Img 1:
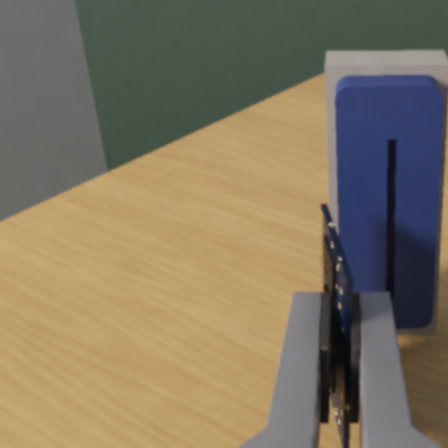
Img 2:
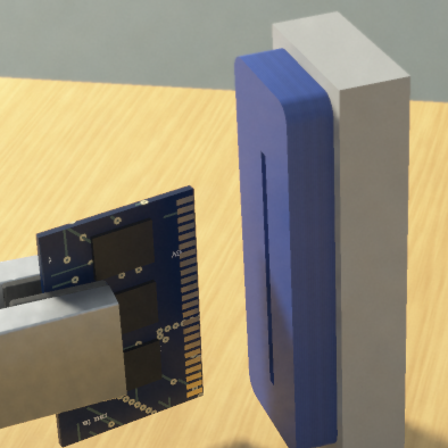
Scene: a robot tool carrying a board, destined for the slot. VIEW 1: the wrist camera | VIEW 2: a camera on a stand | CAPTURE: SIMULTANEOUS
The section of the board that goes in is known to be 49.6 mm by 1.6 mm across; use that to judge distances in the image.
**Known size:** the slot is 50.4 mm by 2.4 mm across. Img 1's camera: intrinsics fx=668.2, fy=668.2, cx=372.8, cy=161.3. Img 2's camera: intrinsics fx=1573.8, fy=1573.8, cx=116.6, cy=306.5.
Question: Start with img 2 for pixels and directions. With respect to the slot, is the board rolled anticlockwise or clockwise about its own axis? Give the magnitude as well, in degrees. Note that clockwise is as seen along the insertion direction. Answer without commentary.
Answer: Clockwise, 2°
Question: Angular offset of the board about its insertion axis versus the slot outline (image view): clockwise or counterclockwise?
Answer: clockwise
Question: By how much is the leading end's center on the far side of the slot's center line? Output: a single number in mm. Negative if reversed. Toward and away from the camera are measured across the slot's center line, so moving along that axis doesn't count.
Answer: 22.4
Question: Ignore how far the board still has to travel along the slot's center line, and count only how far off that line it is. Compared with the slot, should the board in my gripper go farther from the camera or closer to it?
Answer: It should go closer to the camera.
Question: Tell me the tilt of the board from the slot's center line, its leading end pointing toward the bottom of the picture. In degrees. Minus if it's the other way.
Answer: -6
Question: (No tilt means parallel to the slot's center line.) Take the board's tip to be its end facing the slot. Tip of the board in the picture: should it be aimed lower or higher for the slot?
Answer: lower
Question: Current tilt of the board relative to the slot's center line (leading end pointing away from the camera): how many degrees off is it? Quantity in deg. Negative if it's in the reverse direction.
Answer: 10
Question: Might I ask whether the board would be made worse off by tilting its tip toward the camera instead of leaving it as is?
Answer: No
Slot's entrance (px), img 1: [391, 225]
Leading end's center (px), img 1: [323, 285]
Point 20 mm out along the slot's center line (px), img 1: [395, 268]
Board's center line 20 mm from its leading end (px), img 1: [337, 334]
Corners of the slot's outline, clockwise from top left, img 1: [387, 139], [396, 139], [394, 300], [385, 300]
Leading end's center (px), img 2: [197, 294]
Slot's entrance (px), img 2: [267, 273]
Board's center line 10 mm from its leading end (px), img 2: [153, 309]
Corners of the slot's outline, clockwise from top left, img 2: [260, 150], [265, 155], [274, 386], [270, 379]
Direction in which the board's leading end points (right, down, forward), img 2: [0.89, -0.30, 0.35]
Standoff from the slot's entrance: 8.7 mm
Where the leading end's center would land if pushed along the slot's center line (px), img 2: [238, 285]
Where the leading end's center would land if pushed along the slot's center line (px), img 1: [324, 266]
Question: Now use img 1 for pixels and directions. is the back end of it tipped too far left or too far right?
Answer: right
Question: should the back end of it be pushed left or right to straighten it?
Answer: left
